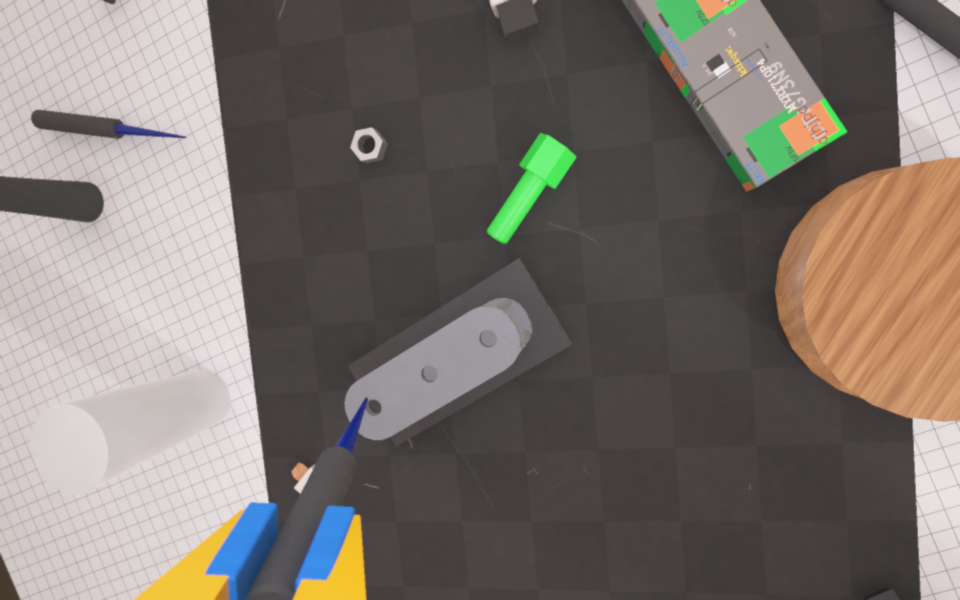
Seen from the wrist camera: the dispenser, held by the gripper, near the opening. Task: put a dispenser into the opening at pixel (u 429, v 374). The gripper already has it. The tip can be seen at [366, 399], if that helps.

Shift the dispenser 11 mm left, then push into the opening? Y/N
No. That move goes the wrong way. Tilt the dispenser's tail end 11.3 deg left and 9.7 deg toward the top of the picture, pivoting on its tip. Move the dispenser 11 mm right. Then push it straight in.
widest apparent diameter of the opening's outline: 17 px
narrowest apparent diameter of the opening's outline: 16 px
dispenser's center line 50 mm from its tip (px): [334, 470]
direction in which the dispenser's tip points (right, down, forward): [-0.01, -0.25, 0.97]
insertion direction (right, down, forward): [0.19, -0.08, 0.98]
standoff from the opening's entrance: 46 mm
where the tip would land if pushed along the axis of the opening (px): [405, 373]
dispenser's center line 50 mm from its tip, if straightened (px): [299, 442]
